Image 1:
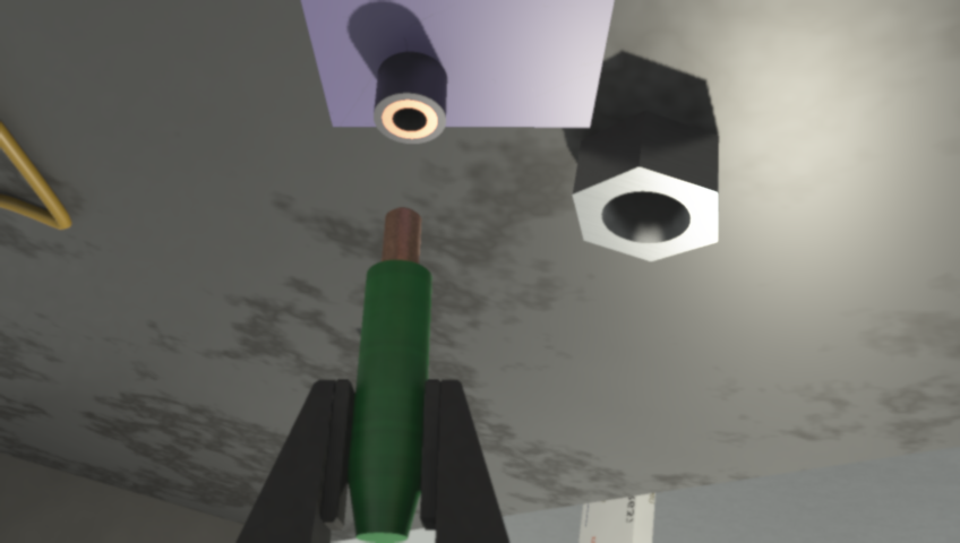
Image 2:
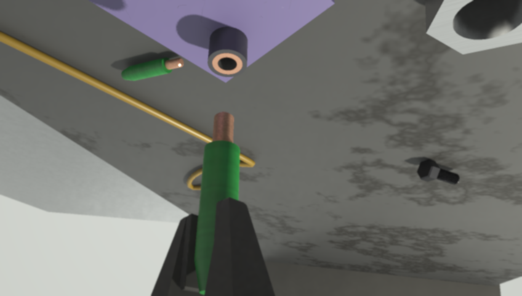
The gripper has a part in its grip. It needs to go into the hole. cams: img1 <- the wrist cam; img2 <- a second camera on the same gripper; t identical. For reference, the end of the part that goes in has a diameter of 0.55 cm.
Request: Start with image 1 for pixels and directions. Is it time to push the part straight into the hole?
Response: Yes. It's lined up and straight, so slide it straight in.
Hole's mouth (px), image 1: (409, 119)
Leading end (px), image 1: (403, 214)
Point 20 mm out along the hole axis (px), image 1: (403, 218)
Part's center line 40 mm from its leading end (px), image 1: (385, 479)
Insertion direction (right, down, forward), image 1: [0.00, -0.86, 0.51]
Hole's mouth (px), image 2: (227, 63)
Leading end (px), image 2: (224, 115)
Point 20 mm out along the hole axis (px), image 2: (224, 117)
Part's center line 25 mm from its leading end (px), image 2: (219, 198)
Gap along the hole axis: 19.4 mm
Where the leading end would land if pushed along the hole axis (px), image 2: (227, 63)
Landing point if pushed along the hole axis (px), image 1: (410, 119)
